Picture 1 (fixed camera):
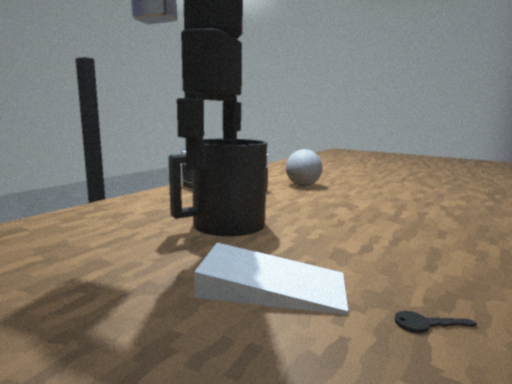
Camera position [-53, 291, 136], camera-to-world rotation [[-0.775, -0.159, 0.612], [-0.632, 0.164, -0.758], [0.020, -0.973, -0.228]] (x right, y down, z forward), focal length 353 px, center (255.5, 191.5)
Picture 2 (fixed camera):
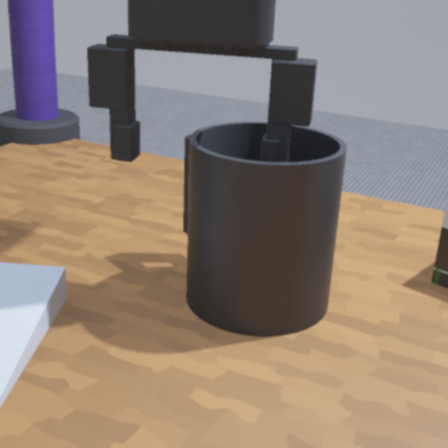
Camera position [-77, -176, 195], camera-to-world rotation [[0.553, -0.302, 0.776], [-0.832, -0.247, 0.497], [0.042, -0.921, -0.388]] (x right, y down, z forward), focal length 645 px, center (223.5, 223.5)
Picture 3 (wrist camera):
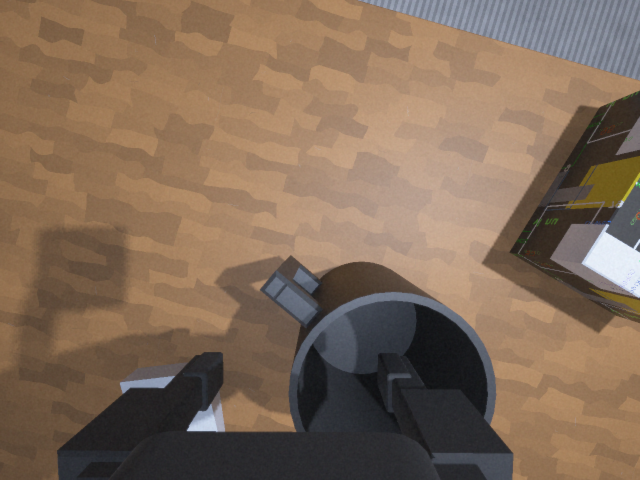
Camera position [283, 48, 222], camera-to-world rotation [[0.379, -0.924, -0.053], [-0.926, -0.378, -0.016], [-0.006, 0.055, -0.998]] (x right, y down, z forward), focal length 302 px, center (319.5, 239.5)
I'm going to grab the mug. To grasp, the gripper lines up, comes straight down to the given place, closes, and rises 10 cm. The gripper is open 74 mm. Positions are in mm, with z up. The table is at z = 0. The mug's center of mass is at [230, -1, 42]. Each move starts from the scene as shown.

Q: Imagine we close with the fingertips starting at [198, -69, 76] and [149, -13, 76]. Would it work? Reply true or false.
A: false

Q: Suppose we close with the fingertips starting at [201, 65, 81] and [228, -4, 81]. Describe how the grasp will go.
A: It's held firmly, and lifts cleanly.

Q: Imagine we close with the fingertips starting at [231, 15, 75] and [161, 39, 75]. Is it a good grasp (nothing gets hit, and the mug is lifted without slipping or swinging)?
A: Yes.
